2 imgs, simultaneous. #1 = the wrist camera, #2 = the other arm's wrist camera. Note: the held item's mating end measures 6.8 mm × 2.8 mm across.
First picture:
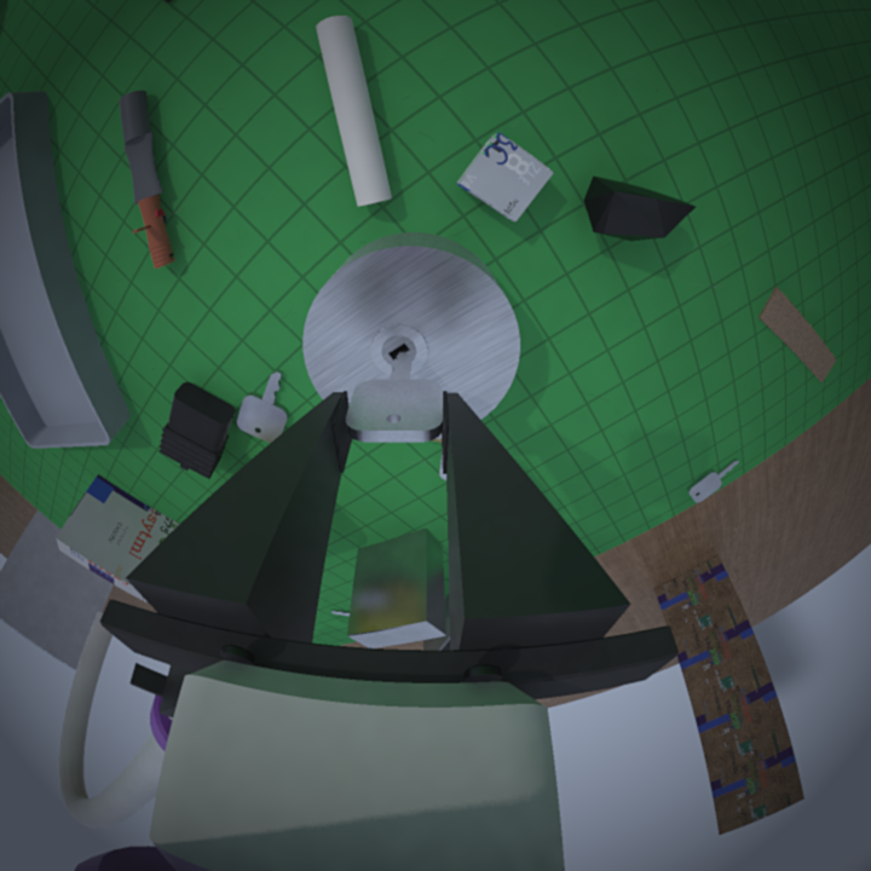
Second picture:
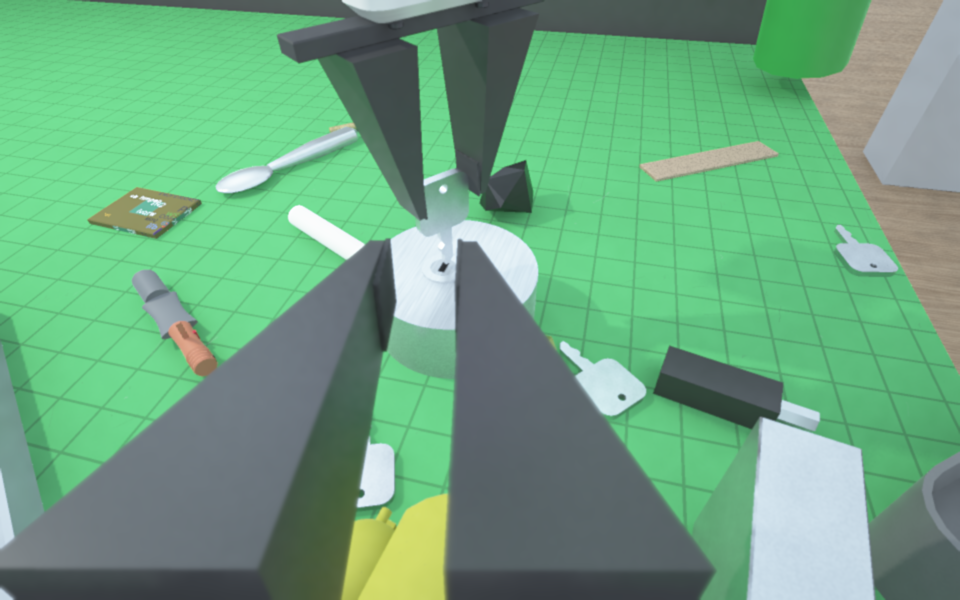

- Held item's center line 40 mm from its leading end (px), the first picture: (394, 422)
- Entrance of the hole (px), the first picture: (398, 351)
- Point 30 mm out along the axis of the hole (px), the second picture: (439, 214)
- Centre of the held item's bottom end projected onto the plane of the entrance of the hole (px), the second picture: (446, 266)
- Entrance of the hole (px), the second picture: (443, 267)
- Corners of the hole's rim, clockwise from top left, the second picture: (442, 261), (449, 263), (444, 272), (437, 271)
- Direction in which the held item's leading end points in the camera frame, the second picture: [0.01, 0.73, 0.68]
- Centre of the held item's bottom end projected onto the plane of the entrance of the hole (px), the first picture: (402, 352)
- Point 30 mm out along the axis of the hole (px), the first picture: (392, 395)
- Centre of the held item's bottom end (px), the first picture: (402, 356)

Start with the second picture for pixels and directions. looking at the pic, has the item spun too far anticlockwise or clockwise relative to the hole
clockwise
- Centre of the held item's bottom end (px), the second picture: (446, 261)
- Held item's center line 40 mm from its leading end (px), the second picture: (441, 188)
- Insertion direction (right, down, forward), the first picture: [-0.02, -0.62, 0.78]

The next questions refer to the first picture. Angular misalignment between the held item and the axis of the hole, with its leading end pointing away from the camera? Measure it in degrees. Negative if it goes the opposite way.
0
